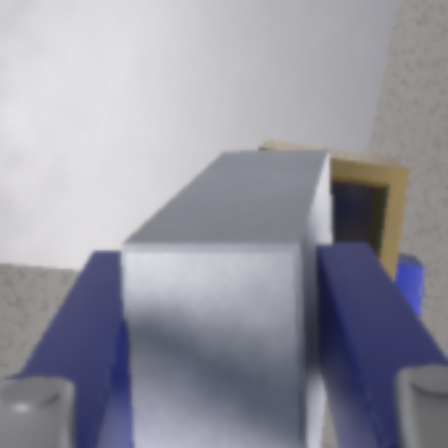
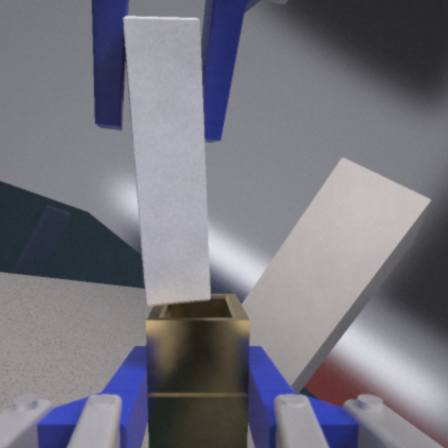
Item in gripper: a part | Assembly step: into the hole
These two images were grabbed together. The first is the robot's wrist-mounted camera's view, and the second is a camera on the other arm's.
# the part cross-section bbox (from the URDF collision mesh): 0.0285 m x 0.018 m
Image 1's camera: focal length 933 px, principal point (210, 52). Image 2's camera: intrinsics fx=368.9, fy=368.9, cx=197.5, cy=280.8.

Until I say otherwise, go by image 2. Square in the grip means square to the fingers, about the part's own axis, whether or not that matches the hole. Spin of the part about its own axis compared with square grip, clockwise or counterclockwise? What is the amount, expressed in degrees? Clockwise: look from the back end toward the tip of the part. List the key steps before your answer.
Across its tip, its midline runs from (147, 293) to (199, 288)
Square in the fingers, that would run from (147, 293) to (199, 288)
So it's rolled about 0°
Final answer: 0 deg
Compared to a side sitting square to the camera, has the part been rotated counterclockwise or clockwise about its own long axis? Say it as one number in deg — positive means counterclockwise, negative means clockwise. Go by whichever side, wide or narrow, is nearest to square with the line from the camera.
5
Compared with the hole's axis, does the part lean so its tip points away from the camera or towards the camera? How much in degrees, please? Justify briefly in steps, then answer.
Tip at (174, 291)
50 mm back along its center line: (163, 123)
If it were straight, that would be at (172, 126)
The difference has a component of 4.4 px towards the camera
At about 0.93 px/mm, that's 4.4 / 0.93 = 4.7 mm
Its back end leans asin(4.7 / 50) = 5° that way, so its tip points away from the camera
Final answer: Away, 5 deg
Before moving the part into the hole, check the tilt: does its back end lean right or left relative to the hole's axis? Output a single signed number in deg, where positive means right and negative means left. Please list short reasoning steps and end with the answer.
Tip at (174, 291)
50 mm back along its center line: (163, 123)
If it were straight, that would be at (172, 126)
The difference has a component of 8.3 px left
At about 3.42 px/mm, that's 8.3 / 3.42 = 2.4 mm
Its back end leans asin(2.4 / 50) = 3° that way, so its tip points right
Final answer: -3
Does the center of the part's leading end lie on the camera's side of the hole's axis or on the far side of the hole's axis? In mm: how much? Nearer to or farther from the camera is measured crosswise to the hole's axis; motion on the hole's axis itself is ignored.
Far side, 5.2 mm
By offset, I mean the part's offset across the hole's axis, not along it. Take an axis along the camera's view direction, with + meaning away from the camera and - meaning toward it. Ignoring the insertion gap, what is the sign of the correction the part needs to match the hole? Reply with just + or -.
-
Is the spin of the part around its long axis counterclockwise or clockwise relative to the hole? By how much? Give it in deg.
Counterclockwise, 10 deg
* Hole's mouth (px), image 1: (318, 263)
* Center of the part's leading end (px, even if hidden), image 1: (279, 231)
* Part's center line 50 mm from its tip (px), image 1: (241, 321)
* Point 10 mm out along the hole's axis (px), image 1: (319, 273)
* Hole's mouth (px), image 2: (197, 304)
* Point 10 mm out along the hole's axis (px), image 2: (197, 272)
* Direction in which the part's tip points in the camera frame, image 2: [0.05, 0.97, 0.24]
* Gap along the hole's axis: 3.5 mm
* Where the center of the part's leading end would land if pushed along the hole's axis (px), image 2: (174, 301)
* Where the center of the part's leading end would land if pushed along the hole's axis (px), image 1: (279, 228)
